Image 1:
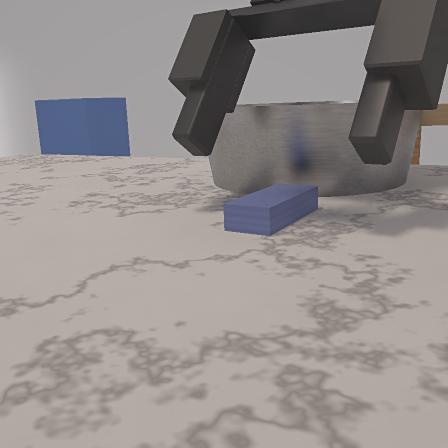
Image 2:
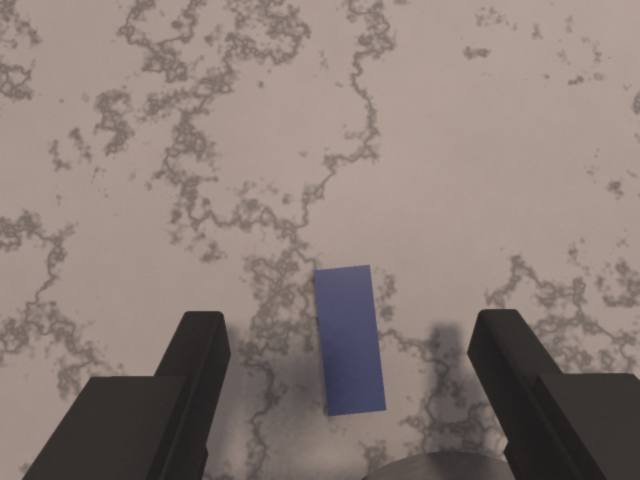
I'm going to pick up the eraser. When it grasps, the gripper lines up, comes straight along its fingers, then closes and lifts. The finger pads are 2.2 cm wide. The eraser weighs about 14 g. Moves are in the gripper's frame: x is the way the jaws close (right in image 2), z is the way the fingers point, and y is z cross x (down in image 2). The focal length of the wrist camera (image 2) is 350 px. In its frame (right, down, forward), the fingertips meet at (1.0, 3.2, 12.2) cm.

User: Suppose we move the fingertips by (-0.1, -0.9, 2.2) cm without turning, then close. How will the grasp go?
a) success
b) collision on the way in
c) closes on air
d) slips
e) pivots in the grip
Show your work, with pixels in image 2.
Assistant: Open fingertips: (235, 273) and (451, 271)
Their height above the table: 2.3 cm
Way in: clear.
Between the pads: nothing. They close 0.5 cm short of it.
Answer: c
